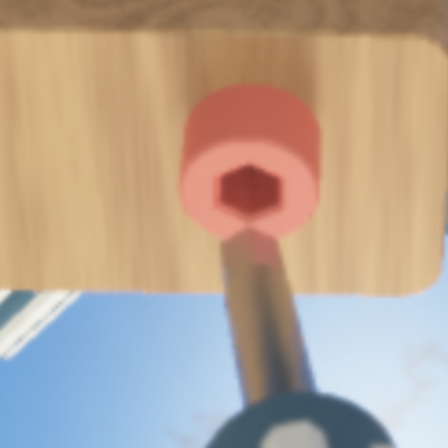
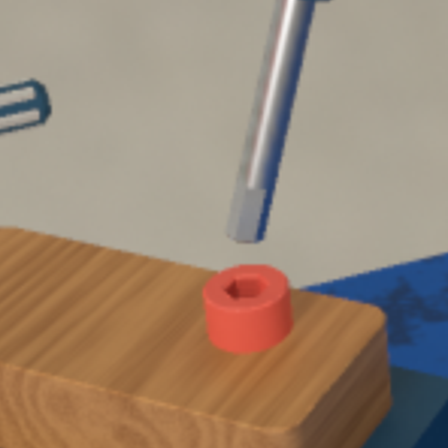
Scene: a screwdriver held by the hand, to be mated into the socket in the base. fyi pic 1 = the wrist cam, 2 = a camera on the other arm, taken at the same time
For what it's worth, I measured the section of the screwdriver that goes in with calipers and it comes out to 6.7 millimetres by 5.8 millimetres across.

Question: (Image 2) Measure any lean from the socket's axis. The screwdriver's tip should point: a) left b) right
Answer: b

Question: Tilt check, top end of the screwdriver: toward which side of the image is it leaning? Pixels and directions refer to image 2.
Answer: Right

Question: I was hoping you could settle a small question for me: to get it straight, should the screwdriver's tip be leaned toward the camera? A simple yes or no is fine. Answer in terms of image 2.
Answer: No

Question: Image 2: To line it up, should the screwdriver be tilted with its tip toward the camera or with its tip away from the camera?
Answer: Tilt it 13° with its tip away from the camera.
